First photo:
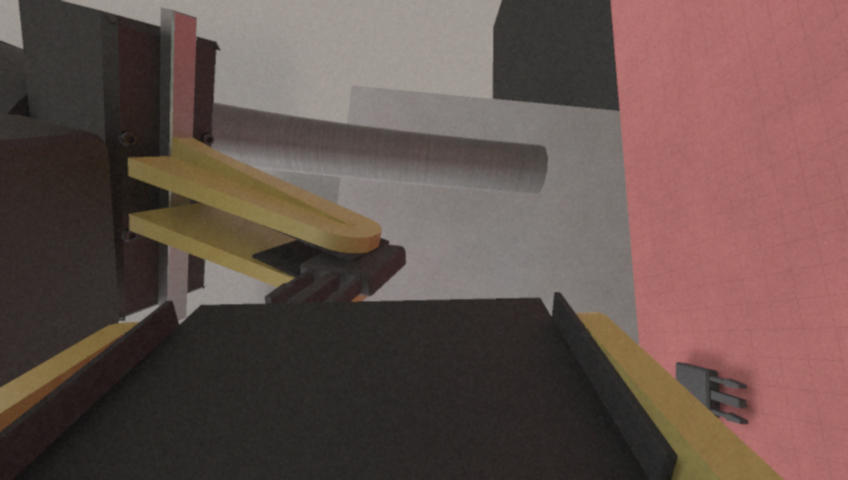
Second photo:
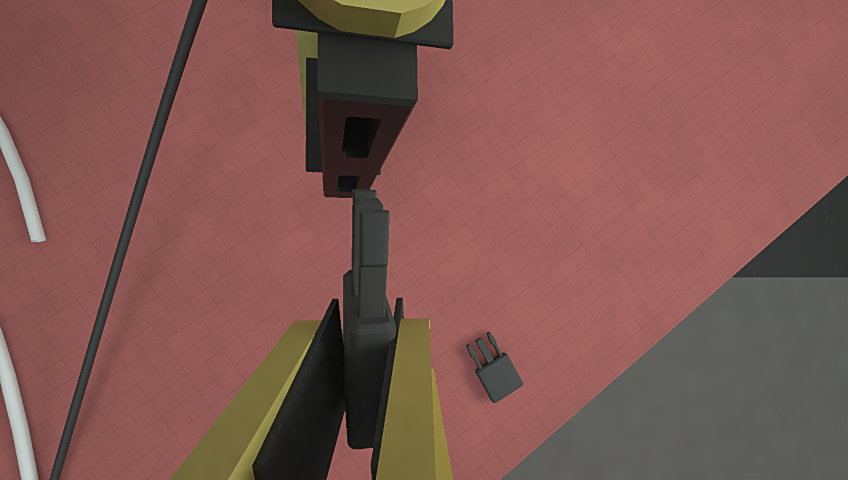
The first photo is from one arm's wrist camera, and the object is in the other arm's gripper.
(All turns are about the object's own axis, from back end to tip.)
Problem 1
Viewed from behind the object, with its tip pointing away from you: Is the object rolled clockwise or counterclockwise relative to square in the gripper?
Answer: Clockwise

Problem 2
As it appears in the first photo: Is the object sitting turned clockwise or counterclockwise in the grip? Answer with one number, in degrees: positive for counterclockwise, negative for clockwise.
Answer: 14

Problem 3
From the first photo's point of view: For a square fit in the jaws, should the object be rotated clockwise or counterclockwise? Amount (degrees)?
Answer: 14 deg clockwise

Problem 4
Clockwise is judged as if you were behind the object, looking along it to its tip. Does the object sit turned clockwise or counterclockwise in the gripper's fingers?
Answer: Clockwise
